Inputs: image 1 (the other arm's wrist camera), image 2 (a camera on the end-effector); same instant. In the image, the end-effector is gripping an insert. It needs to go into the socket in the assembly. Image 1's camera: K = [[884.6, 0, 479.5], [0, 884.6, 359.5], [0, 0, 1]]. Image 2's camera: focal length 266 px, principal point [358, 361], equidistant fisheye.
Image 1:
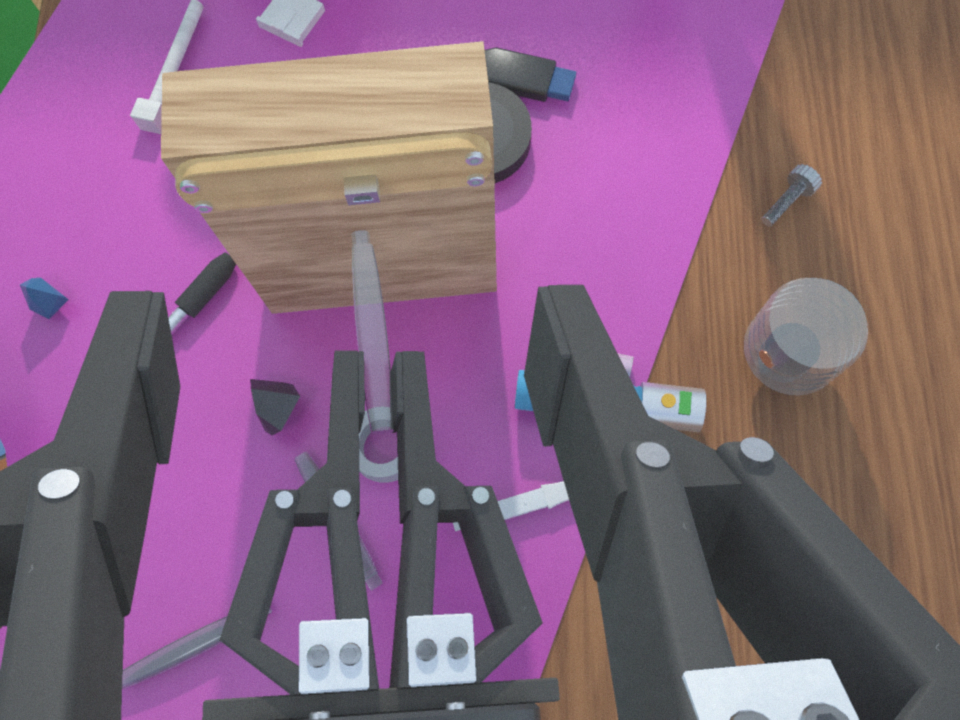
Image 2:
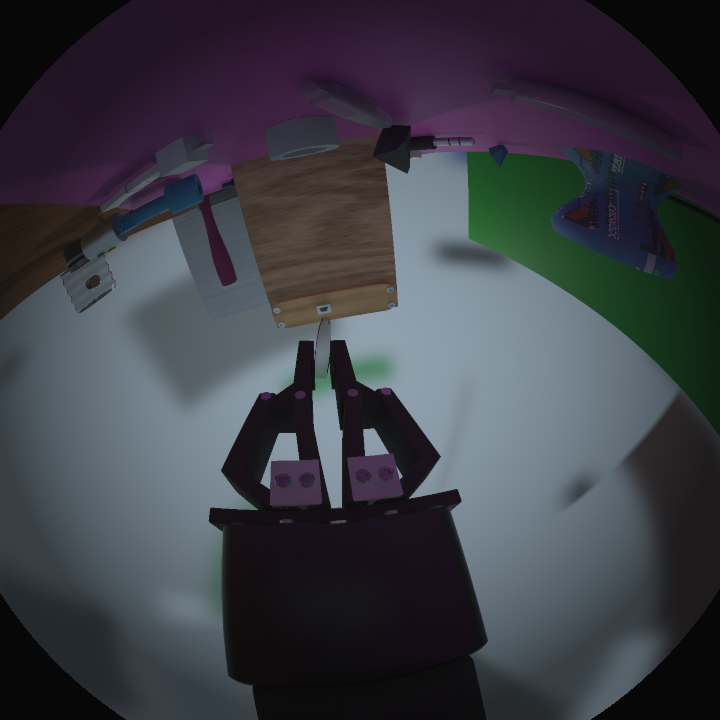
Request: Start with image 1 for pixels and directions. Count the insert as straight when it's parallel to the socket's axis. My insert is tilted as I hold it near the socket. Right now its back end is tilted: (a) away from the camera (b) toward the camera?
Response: a
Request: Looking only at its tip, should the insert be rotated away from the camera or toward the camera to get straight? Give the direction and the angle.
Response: Away from the camera, 3°
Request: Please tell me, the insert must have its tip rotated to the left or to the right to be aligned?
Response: To the right.
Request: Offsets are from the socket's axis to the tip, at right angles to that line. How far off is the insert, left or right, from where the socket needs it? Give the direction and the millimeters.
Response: 1.2 mm left
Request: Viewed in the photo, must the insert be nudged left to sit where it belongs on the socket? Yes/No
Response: No
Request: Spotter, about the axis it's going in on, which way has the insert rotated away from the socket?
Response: Clockwise
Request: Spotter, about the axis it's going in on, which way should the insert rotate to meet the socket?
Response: Counterclockwise
